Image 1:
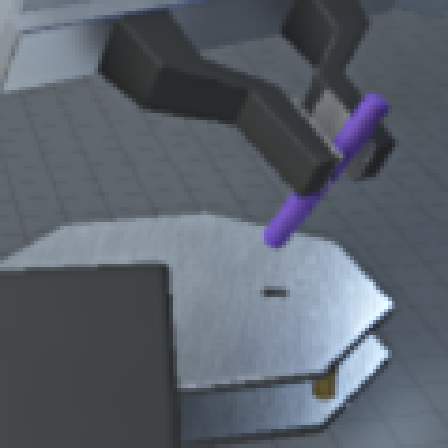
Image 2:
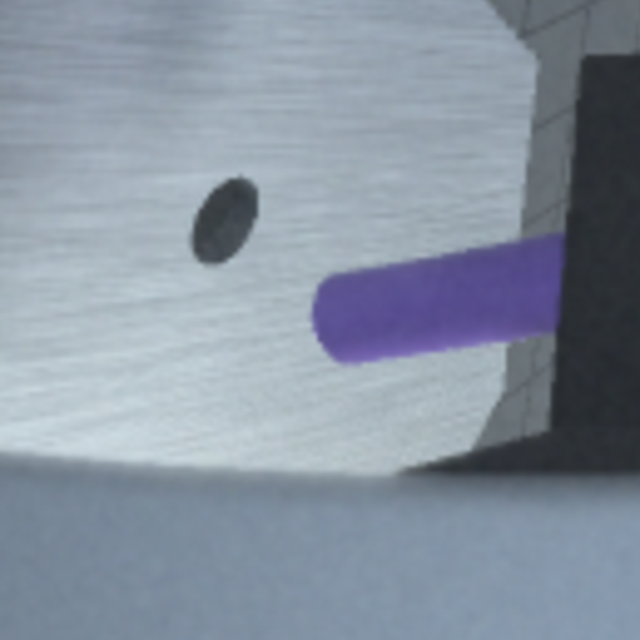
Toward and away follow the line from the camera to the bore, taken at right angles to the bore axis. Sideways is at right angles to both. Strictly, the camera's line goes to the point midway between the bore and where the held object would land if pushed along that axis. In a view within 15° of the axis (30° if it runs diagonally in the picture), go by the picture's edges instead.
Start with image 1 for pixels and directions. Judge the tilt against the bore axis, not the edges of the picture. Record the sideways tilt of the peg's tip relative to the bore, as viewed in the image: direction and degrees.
Left, 33°
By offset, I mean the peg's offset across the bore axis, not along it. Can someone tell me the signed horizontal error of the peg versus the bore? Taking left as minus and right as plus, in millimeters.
-2 mm
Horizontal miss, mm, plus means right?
-2 mm
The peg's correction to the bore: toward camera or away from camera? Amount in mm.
Toward camera, 2 mm.
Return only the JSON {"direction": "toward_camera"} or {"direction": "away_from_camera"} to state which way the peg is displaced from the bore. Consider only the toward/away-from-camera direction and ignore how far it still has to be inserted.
{"direction": "away_from_camera"}
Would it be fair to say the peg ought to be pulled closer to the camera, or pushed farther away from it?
pulled
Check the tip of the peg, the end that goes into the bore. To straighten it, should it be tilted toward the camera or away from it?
Toward the camera
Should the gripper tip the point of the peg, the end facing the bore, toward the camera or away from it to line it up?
Toward the camera
